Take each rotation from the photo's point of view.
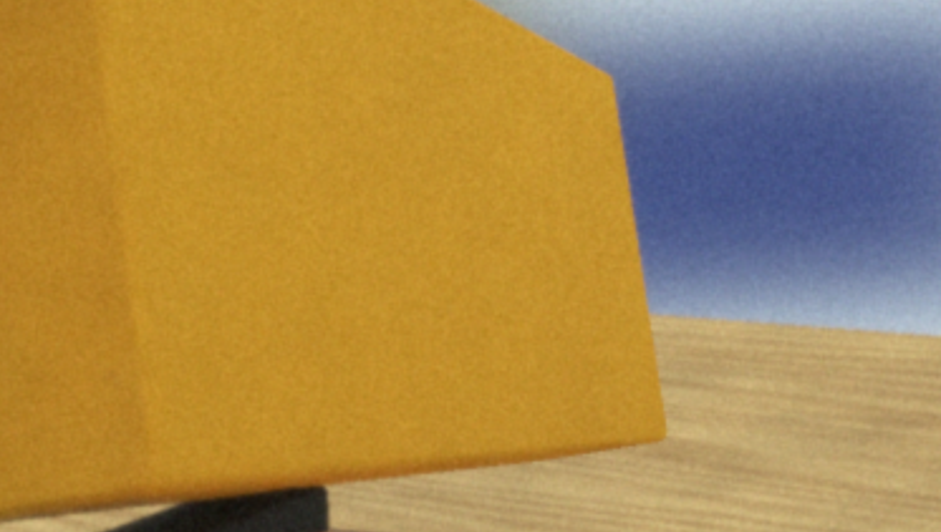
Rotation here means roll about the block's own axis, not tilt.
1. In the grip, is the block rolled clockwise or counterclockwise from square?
counterclockwise
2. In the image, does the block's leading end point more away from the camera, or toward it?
away
